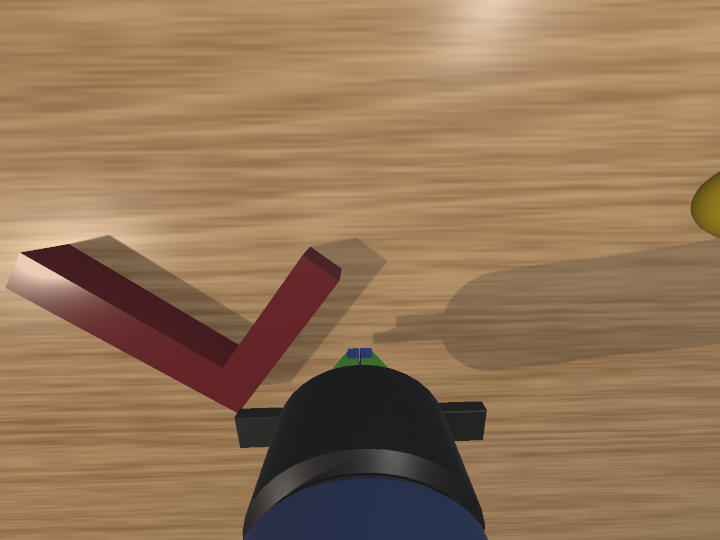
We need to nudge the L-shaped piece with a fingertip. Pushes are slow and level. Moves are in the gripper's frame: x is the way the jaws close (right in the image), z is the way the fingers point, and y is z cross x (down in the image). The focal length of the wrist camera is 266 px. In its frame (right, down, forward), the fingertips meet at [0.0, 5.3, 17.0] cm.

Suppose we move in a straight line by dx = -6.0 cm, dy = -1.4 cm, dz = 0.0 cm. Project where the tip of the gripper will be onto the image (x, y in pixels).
[263, 337]

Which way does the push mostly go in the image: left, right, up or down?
left

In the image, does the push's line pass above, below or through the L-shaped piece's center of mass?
Through it

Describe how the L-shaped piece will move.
It slides along with almost no turn.

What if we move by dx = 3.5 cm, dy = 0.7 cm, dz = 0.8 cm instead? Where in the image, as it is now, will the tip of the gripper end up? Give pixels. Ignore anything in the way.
[411, 354]

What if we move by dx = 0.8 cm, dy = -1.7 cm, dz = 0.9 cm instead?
[370, 323]
